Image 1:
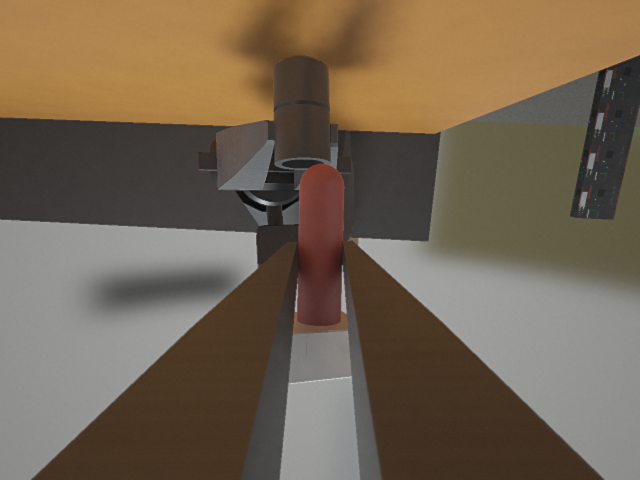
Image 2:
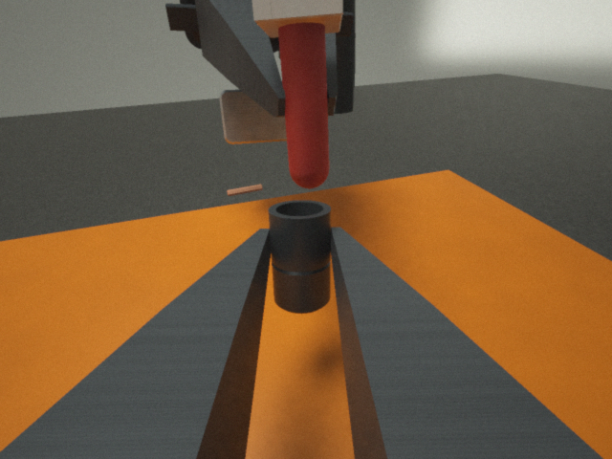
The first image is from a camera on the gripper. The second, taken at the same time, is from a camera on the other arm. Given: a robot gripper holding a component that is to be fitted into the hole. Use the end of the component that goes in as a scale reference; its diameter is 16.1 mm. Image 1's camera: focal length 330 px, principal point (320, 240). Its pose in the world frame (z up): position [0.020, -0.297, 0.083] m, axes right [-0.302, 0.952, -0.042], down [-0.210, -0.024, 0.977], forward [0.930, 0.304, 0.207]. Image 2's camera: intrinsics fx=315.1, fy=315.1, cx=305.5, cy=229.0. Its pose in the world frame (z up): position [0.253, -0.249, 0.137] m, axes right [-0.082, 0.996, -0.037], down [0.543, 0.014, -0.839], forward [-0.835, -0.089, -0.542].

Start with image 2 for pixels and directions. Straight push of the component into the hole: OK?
No. Swing the component's back end 2 deg to the right, pivoting on its tip. Shift the component 4 mm to the left and 17 mm nearer to the camera. Then slide it straight in.
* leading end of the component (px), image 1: (322, 164)
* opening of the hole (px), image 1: (302, 164)
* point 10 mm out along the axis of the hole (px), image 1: (303, 188)
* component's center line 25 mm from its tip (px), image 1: (320, 234)
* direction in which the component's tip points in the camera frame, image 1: [0.02, -1.00, -0.02]
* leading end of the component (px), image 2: (310, 187)
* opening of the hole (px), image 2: (299, 208)
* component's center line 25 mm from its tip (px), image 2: (306, 123)
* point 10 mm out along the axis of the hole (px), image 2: (298, 181)
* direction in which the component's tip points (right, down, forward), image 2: [0.06, 0.92, 0.38]
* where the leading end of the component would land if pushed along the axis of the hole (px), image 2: (310, 196)
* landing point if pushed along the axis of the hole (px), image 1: (322, 154)
